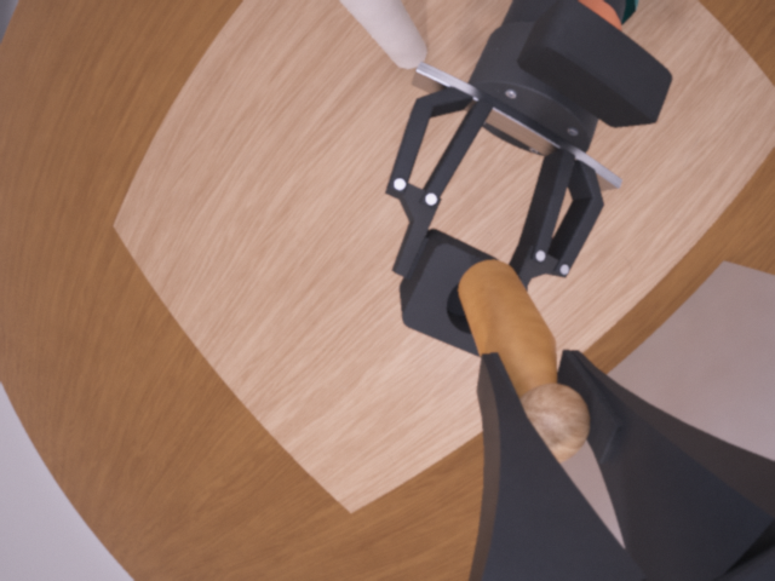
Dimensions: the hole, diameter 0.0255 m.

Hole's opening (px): (477, 305)
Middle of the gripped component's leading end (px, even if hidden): (487, 286)
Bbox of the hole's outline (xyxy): [446, 275, 506, 334]
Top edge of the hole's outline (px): (479, 275)
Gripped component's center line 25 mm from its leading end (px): (508, 329)
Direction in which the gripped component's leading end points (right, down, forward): [-0.04, -0.53, 0.85]
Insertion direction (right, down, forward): [0.00, -0.29, 0.96]
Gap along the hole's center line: 16.3 mm
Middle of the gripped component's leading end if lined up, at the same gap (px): (486, 320)
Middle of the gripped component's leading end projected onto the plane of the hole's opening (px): (477, 274)

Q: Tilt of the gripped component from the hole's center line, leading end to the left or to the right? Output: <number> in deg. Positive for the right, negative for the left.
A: -2

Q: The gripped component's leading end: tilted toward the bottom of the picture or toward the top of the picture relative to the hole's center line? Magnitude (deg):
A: 15° up

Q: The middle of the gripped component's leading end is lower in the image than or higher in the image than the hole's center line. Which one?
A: Higher

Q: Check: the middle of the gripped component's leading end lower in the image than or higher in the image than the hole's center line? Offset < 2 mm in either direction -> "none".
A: Higher
